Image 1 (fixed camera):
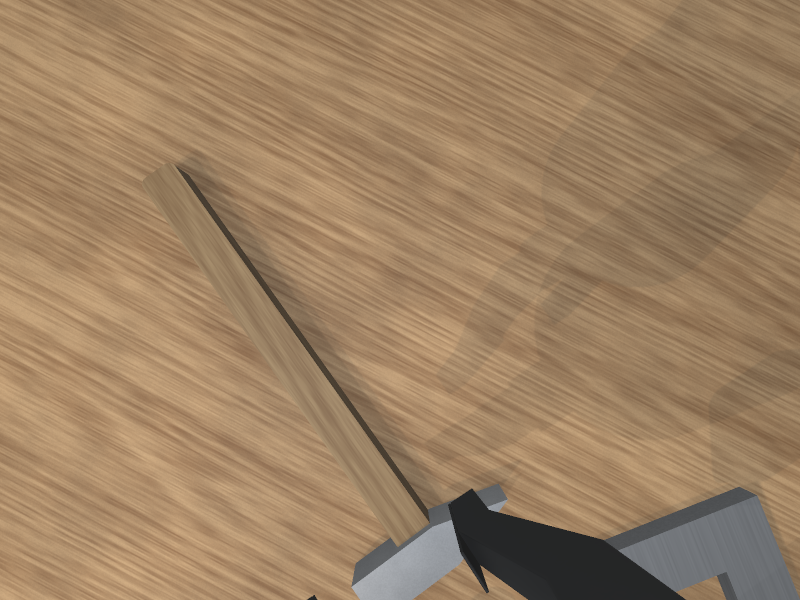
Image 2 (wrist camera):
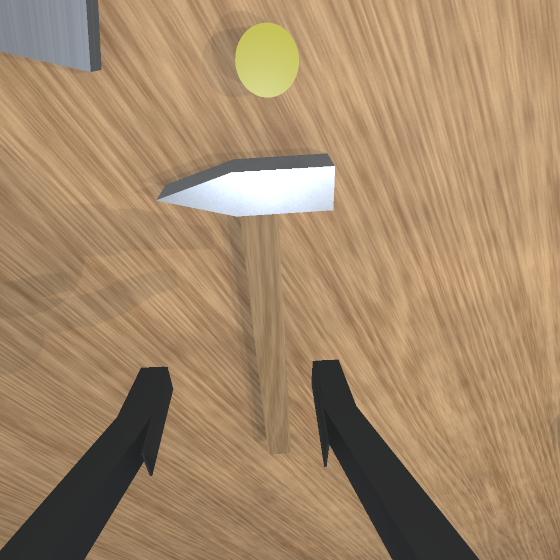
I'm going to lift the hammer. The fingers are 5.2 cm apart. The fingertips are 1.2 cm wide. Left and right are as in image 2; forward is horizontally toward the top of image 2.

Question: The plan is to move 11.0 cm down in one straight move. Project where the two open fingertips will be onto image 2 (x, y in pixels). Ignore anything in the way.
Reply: [206, 238] and [290, 236]

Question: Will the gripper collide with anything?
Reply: Yes.

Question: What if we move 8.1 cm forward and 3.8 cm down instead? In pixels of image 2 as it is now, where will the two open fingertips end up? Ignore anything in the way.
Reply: [151, 118] and [309, 116]

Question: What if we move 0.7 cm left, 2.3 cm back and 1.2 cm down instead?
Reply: [168, 393] and [289, 387]
